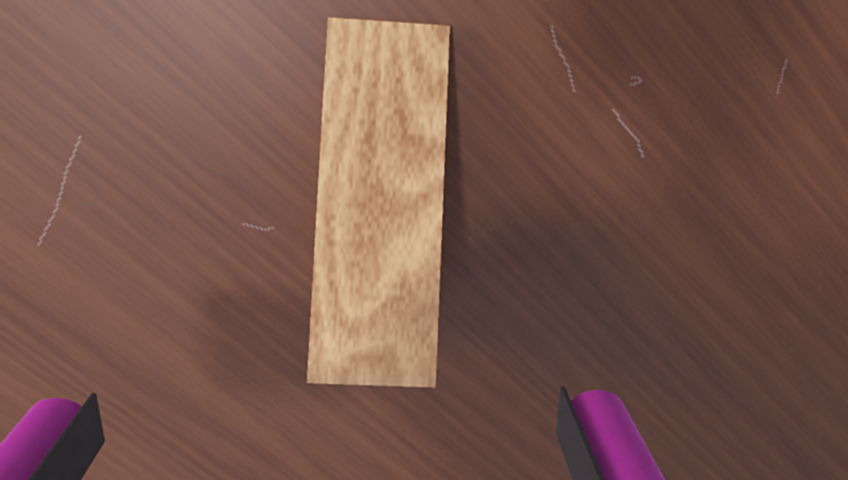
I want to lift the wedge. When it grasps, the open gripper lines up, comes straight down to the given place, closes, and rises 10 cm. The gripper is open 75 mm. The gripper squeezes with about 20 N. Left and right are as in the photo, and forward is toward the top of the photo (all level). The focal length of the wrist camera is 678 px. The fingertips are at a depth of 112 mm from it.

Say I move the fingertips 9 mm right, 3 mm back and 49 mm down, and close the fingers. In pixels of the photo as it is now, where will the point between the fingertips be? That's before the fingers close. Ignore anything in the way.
(387, 298)

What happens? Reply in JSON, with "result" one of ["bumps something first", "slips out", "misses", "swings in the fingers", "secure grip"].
{"result": "secure grip"}

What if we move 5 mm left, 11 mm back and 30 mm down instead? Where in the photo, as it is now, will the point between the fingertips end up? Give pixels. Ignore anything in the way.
(320, 372)

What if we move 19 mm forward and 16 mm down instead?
(336, 267)

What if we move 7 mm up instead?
(329, 439)

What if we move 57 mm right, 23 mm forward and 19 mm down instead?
(647, 238)

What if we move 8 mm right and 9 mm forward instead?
(382, 362)

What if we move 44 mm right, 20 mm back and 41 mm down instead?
(538, 375)
